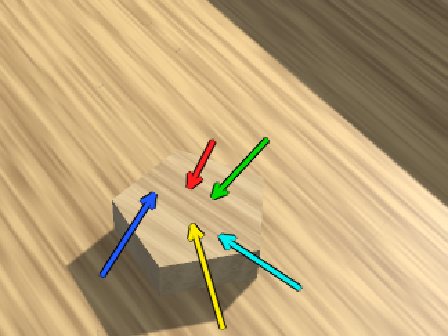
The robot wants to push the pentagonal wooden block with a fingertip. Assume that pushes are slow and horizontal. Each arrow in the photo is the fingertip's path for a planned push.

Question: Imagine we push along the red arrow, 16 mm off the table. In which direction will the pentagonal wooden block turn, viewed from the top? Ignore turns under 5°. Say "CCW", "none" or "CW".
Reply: CCW

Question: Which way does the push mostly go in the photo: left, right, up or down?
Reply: down

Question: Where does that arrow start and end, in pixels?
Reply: From (212, 142) to (189, 186)
